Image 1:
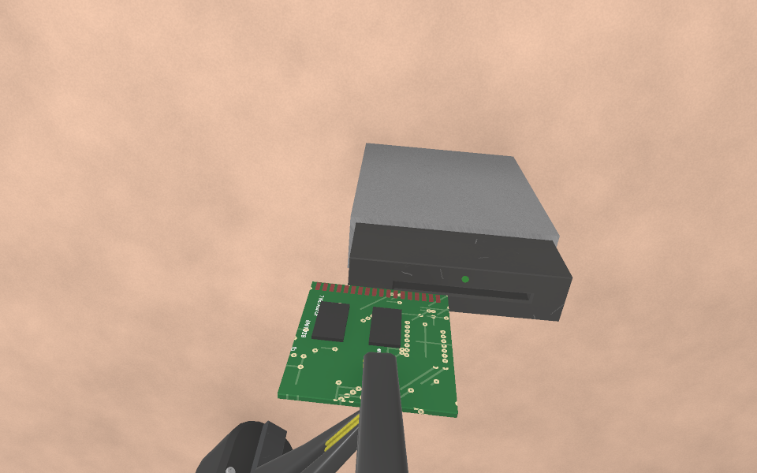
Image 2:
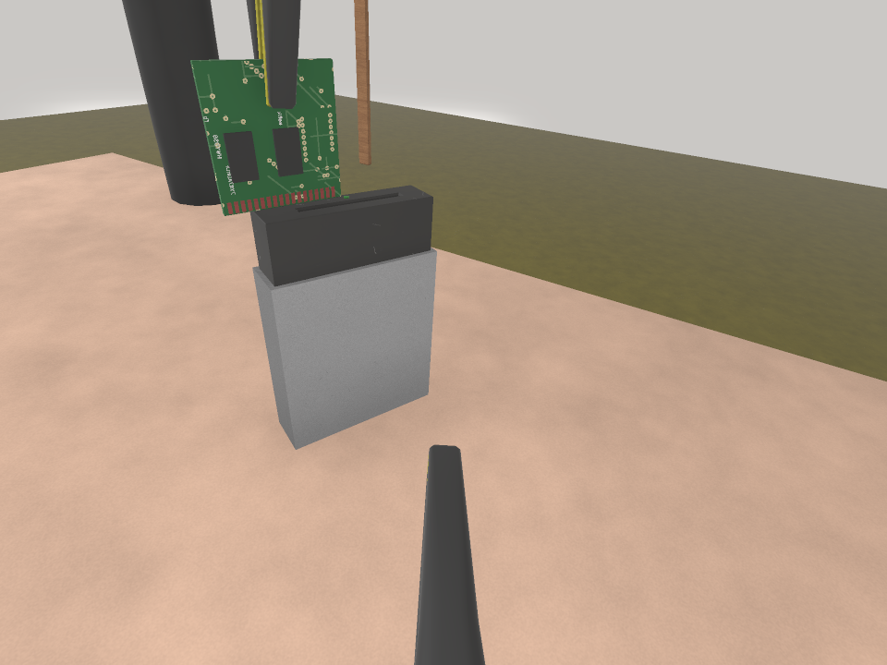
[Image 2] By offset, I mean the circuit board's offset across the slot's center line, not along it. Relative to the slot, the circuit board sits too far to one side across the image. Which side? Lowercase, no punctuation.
left

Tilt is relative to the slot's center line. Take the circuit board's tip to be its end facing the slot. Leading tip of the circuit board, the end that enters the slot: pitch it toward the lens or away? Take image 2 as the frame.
Toward the lens

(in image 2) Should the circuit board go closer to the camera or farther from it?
Farther
